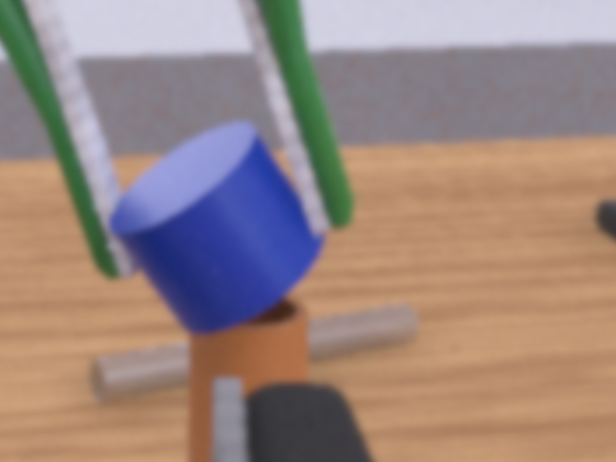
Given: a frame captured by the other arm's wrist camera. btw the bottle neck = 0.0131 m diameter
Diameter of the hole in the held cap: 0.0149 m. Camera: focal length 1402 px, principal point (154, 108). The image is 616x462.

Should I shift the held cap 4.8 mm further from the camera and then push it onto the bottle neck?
No. Tilt the held cap's back end 34 degrees to the right and 8 degrees further from the camera, pivoting on its leading end. Then make that move, and guide it straight on.
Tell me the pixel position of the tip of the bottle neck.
(248, 308)
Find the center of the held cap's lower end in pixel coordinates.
(252, 277)
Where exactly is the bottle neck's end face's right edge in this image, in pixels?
(308, 309)
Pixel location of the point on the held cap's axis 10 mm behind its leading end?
(199, 204)
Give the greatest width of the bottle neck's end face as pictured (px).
119
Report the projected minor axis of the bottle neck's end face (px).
41
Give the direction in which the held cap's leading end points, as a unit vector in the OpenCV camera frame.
[0.56, 0.79, 0.25]
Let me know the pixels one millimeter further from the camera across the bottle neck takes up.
3.1
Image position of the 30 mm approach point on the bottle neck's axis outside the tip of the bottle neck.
(253, 35)
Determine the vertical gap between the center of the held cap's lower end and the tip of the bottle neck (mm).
5.1
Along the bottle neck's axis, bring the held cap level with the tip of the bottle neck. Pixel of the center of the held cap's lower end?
(251, 323)
